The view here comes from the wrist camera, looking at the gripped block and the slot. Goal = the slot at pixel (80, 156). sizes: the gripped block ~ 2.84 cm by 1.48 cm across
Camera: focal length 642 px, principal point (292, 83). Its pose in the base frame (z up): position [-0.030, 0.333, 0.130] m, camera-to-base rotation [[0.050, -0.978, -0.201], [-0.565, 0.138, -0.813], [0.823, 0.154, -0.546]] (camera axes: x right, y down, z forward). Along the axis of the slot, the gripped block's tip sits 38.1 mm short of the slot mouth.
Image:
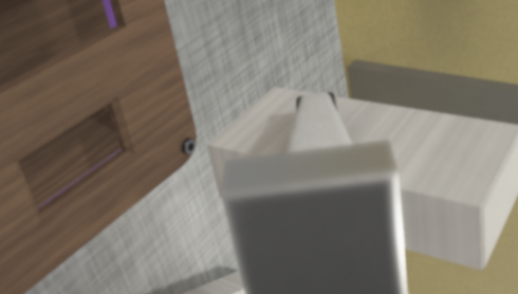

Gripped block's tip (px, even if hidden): (246, 139)
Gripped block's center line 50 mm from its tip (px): (439, 180)
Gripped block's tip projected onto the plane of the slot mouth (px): (139, 111)
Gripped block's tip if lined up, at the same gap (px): (188, 193)

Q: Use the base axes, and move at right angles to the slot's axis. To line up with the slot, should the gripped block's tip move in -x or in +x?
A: -x

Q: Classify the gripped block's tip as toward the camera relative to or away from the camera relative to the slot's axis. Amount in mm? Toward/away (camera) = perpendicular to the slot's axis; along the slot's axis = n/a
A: Away, 14.9 mm

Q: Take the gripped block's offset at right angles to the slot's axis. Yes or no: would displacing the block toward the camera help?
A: Yes

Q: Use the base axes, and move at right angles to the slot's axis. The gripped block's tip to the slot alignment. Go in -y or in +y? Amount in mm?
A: +y, 20.2 mm

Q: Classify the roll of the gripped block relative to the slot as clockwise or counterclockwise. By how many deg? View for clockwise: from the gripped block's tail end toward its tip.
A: 0 deg

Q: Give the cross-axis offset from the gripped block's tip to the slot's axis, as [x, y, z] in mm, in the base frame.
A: [-8.4, 20.2, 0.0]

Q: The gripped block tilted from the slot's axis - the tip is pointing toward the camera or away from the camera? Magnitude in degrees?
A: Toward, 1 deg

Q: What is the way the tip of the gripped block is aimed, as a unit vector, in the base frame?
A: [-0.02, 0.03, -1.00]

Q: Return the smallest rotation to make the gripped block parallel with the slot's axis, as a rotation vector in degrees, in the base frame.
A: [-2, -1, 0]
